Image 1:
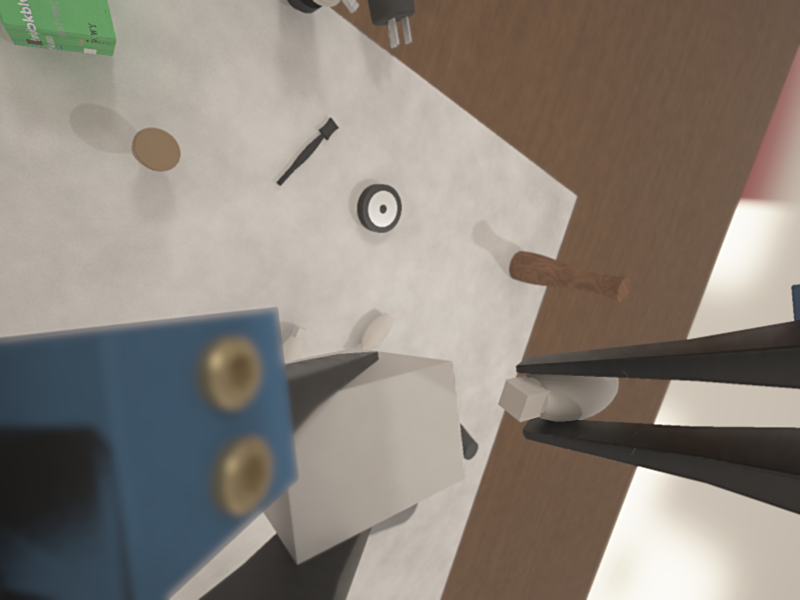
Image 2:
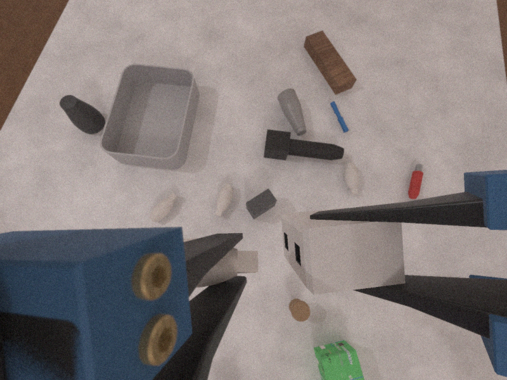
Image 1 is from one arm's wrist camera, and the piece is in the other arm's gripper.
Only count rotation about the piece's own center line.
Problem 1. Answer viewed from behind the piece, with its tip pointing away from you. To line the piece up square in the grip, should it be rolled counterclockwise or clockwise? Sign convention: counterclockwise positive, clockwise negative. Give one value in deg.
-24
